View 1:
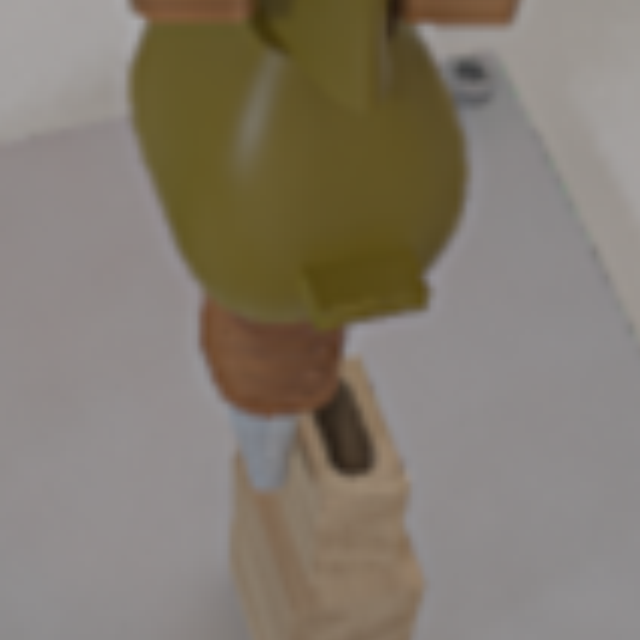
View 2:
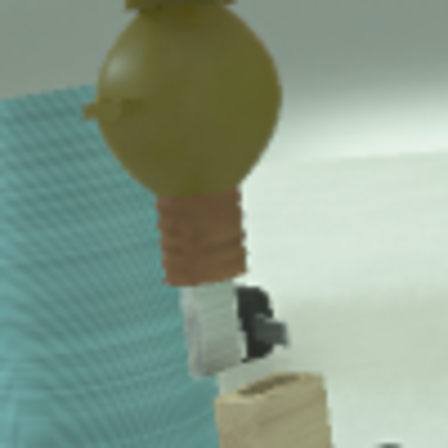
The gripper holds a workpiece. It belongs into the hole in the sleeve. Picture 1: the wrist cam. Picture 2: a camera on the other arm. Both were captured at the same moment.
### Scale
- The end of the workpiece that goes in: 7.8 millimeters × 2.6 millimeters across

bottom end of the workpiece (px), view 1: [257, 448]
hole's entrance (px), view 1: [341, 425]
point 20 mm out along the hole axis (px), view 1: [364, 257]
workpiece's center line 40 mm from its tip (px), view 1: [306, 40]
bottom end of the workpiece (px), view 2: [216, 369]
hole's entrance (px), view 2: [268, 384]
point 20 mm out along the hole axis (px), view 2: [246, 217]
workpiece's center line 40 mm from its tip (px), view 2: [183, 35]
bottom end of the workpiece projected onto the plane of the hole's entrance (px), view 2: [219, 384]
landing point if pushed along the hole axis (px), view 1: [256, 461]

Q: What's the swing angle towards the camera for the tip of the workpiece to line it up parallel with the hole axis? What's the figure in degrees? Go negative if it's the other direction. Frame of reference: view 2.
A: +1

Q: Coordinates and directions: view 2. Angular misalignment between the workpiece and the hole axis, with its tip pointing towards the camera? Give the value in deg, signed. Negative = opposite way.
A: -1

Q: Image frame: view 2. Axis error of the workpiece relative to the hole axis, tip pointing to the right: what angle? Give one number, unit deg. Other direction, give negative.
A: -2

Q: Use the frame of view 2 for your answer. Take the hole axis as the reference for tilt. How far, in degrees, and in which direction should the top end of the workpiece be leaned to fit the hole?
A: 2° to the left

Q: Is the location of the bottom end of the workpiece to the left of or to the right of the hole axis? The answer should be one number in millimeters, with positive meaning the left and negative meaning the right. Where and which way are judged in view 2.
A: +6

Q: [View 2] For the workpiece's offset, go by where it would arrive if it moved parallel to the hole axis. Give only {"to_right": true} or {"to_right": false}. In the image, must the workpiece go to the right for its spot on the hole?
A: {"to_right": true}

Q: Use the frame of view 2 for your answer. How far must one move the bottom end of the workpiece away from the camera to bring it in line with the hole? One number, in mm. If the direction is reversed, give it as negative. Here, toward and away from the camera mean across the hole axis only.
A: -4
